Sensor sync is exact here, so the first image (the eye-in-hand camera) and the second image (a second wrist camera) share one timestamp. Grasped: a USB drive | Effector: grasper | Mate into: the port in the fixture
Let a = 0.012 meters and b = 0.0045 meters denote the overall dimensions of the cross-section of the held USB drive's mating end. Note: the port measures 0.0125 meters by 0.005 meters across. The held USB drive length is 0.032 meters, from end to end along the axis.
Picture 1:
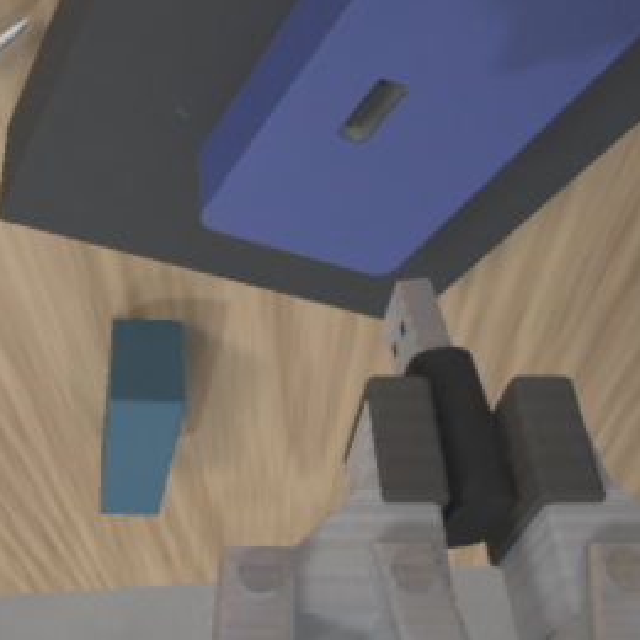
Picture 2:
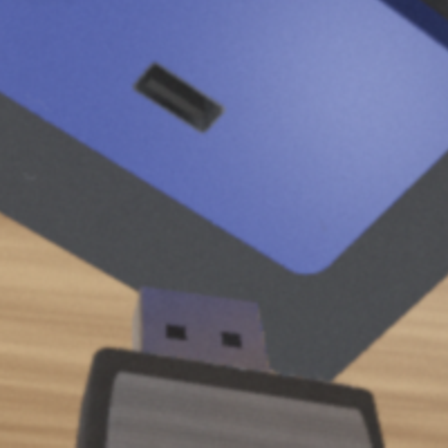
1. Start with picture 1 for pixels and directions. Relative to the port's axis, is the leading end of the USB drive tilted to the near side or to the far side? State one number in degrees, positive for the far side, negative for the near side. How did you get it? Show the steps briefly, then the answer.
Leading end at (404, 303)
30 mm back along its center line: (470, 511)
If it were straight, that would be at (448, 510)
The difference has a component of 5.1 px to the far side
At about 3.16 px/mm, that's 5.1 / 3.16 = 1.6 mm
Its rear end leans asin(1.6 / 30) = 3° that way, so its leading end points to the near side
Answer: -3
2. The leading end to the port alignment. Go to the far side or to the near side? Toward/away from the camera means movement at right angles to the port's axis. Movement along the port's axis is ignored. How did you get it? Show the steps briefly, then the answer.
Picture 1: leading end at (404, 303), port at (371, 112)
Picture 2: leading end at (194, 311), port at (179, 98)
Let g be the gap along the axis, d the offset away from picture 1's camera, and s the offset to the right in picture 1
s ≈ -1.3 mm
In picture 1 it looks 26.3 mm out along the axis: 0.7 g + 0.72 d = 26.3
In picture 2 it looks 1.3 mm across the axis (right is positive): 1.0 d - 0.09 s = 1.3
Solving: g = 36.4 mm, d = 1.2 mm
Answer: near side
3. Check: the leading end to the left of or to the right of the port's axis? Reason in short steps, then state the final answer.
Leading end at (404, 303), port at (371, 112)
Gap along the axis ≈ 36.6 mm
Pushed straight in, it lands at (364, 119)
Its miss has a component of 8.0 px left
Scale that way ≈ 6.39 px/mm
Offset = 8.0 / 6.39 = 1.3 mm
Answer: left
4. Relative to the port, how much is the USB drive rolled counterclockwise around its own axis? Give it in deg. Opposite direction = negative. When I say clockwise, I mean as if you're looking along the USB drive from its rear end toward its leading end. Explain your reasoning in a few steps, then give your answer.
Across its leading end, its midline runs from (388, 304) to (420, 301)
Matched to the port, that would run from (391, 300) to (417, 305)
So it's rolled about 25° counterclockwise
Answer: 25
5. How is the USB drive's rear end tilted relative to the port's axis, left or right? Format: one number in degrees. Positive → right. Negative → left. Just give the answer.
5
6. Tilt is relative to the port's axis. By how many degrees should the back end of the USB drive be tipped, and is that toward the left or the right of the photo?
5°, toward the left.
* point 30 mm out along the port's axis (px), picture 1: (403, 258)
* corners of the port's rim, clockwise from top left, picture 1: (380, 79), (407, 89), (362, 142), (337, 133)
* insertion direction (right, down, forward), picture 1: [-0.03, -0.81, 0.59]
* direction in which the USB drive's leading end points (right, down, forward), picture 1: [-0.13, -0.82, 0.56]
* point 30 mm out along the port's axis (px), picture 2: (180, 254)
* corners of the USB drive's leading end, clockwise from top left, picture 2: (140, 284), (257, 301), (247, 337), (131, 322)
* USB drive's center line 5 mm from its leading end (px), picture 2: (198, 350)
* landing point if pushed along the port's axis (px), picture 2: (188, 105)
